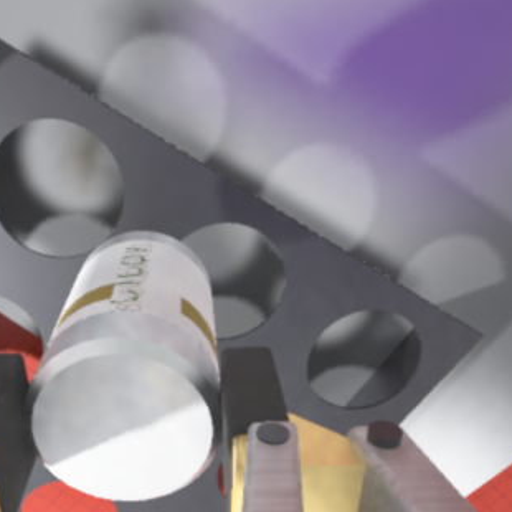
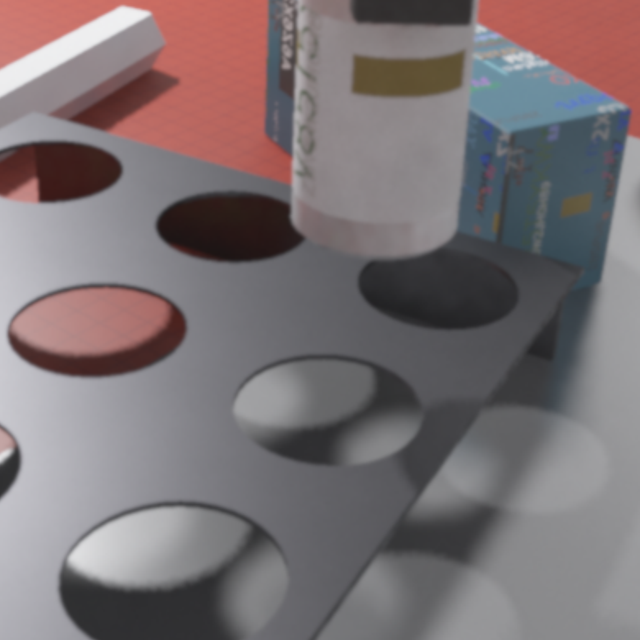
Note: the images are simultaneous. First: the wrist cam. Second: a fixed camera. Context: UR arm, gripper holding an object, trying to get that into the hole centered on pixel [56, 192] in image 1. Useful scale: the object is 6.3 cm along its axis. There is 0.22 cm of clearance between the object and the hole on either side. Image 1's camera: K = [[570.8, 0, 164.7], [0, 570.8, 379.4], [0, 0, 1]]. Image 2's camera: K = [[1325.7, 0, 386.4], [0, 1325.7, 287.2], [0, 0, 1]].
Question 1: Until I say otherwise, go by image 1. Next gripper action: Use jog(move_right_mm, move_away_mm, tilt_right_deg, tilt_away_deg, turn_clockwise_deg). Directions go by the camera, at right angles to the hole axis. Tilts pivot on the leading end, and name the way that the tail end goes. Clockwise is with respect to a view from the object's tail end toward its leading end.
jog(-31.4, -11.4, 3, -1, 0)
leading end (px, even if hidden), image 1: (144, 294)
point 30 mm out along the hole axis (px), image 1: (39, 220)
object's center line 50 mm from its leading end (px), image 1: (128, 392)
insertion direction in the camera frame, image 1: [-0.02, -0.52, 0.86]
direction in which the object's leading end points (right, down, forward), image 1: [0.03, -0.52, 0.85]
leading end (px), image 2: (373, 227)
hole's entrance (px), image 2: (438, 286)
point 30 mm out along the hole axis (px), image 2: (449, 179)
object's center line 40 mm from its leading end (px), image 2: (385, 52)
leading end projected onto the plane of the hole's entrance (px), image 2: (365, 342)
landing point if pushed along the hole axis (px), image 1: (145, 257)
